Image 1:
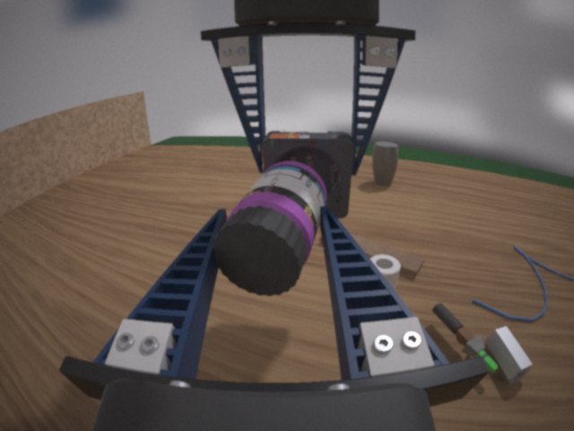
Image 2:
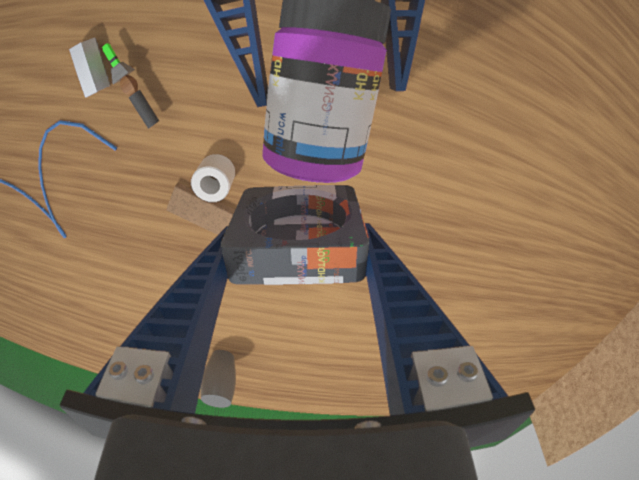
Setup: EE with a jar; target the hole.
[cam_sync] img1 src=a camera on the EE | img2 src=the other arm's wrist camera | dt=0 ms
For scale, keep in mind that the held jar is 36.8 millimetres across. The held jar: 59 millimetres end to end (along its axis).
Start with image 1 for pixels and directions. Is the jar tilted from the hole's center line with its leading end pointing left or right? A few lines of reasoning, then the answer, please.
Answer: Leading end at (293, 192)
50 mm back along its center line: (262, 248)
If it were straight, that would be at (282, 252)
The difference has a component of 20.4 px left
At about 2.55 px/mm, that's 20.4 / 2.55 = 8.0 mm
Its back end leans asin(8.0 / 50) = 9° that way, so its leading end points right
So: Right
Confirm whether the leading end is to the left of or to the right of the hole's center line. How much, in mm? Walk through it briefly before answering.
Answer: Leading end at (293, 192), hole at (306, 180)
Gap along the axis ≈ 20.8 mm
Pushed straight in, it lands at (296, 176)
Its miss has a component of 11.1 px left
Scale that way ≈ 1.68 px/mm
Offset = 11.1 / 1.68 = 6.6 mm
So: 6.6 mm left
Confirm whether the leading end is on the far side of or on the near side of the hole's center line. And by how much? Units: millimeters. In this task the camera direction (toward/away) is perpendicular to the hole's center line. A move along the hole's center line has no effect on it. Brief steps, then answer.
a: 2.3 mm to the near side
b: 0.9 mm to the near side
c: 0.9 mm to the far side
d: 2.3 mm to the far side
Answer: Image 1: leading end at (293, 192), hole at (306, 180)
Image 2: leading end at (311, 163), hole at (297, 210)
Let g be the gap along the axis, d the offset away from image 1's camera, and s the offset to the right in image 1
s ≈ -6.6 mm
In image 1 it looks 6.8 mm out along the axis: 0.44 g + 0.9 d + 0.04 s = 6.8
In image 2 it looks 16.9 mm out along the axis: 0.89 g + 0.45 d + 0.09 s = 16.9
Solving: g = 20.8 mm, d = -2.3 mm
So: a
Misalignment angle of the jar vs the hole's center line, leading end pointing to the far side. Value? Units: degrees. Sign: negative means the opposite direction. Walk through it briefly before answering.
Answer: Leading end at (293, 192)
50 mm back along its center line: (262, 248)
If it were straight, that would be at (282, 252)
The difference has a component of 0.4 px to the near side
At about 1.95 px/mm, that's 0.4 / 1.95 = 0.2 mm
Its back end leans asin(0.2 / 50) = 0° that way
So: 0
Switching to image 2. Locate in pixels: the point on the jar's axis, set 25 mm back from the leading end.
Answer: (321, 97)
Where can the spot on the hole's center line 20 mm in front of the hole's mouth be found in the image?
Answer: (295, 163)
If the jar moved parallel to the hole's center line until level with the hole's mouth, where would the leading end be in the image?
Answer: (312, 213)
